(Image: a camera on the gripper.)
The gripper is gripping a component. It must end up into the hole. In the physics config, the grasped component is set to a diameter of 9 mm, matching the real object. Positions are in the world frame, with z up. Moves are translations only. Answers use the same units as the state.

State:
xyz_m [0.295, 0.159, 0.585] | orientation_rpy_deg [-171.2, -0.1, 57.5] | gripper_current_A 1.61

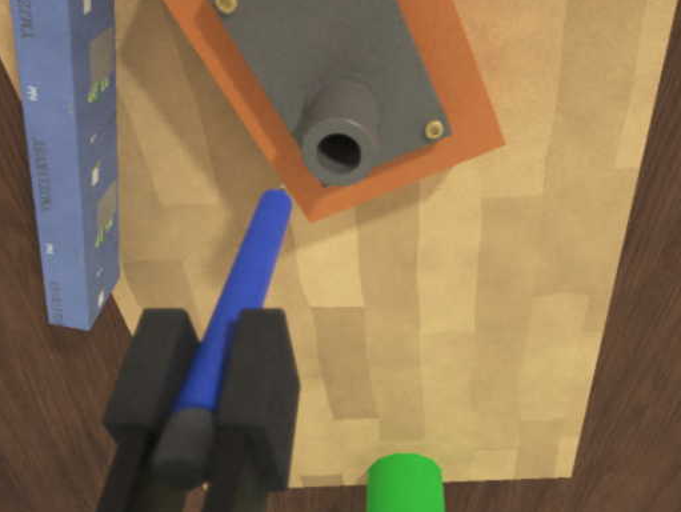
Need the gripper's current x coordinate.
0.295 m
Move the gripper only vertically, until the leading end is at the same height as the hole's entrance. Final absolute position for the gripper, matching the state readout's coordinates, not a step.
[0.295, 0.159, 0.560]
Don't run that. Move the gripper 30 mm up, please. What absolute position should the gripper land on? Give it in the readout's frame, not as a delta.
[0.295, 0.159, 0.615]
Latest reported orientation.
[-171.2, -0.1, 57.5]
